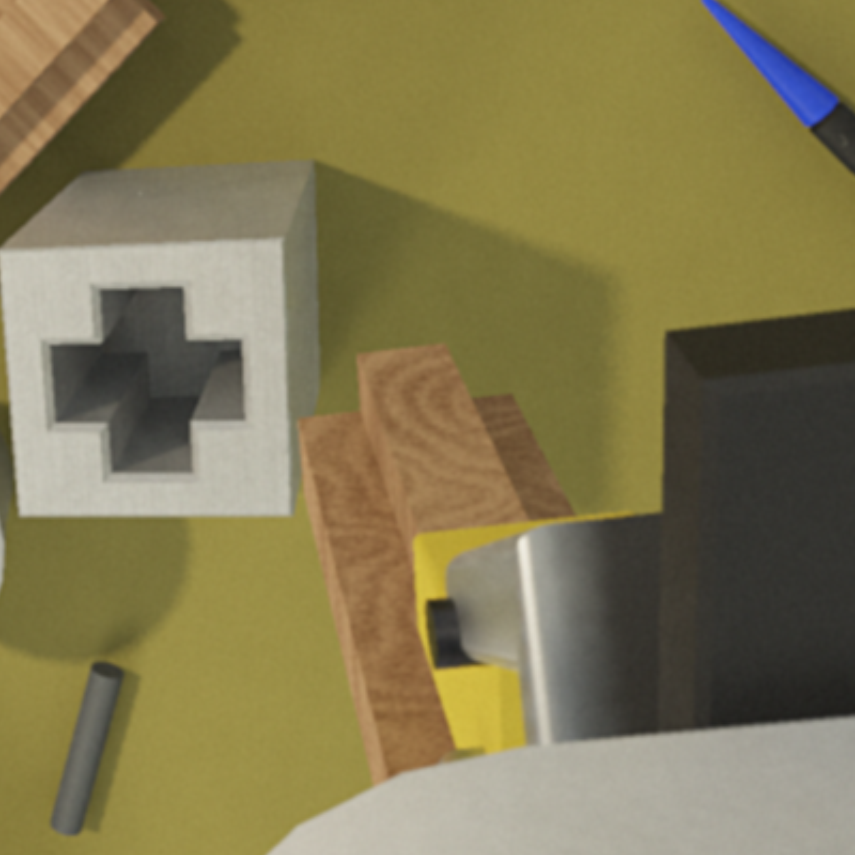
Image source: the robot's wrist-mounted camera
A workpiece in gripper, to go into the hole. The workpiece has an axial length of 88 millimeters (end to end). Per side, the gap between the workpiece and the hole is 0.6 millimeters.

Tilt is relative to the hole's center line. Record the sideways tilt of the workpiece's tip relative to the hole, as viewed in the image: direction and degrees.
Left, 11°
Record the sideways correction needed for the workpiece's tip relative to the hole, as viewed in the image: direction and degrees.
Right, 11°
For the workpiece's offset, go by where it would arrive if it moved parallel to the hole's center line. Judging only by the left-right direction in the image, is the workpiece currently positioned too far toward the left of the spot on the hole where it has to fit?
No
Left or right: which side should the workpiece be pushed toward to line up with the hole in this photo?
left
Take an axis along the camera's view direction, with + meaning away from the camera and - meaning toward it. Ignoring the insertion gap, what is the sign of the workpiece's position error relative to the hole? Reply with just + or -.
-
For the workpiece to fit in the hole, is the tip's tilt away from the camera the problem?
No
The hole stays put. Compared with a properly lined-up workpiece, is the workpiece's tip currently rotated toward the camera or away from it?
The tip is rotated 5° toward the camera.
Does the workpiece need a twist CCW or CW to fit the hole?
It needs a 3° twist CW.
